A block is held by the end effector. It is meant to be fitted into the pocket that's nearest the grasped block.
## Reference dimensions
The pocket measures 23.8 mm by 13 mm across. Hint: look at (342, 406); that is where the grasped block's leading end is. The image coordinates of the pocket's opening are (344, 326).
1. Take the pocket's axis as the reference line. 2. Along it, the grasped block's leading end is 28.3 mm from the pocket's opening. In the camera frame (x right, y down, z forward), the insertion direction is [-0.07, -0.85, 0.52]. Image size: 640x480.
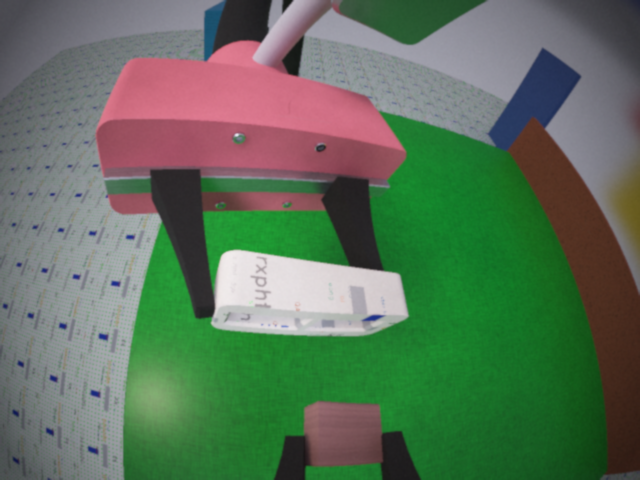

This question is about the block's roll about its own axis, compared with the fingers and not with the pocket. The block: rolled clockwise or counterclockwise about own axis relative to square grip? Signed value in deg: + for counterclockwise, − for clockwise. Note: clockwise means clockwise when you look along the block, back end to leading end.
-25

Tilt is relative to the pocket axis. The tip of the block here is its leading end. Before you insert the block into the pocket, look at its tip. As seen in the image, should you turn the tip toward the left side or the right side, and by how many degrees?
The left side, 3 degrees

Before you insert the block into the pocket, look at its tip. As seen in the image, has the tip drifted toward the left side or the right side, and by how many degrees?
The right side, 3 degrees

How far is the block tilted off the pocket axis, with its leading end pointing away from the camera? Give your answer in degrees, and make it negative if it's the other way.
15
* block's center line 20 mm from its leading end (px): (343, 463)
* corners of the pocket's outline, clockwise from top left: (307, 329), (322, 320), (381, 322), (362, 330)
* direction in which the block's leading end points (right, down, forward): [0.00, -0.69, 0.72]
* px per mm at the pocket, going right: 2.8
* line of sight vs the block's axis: 79°
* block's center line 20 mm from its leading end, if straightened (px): (347, 461)
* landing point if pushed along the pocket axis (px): (334, 326)
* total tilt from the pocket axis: 15°
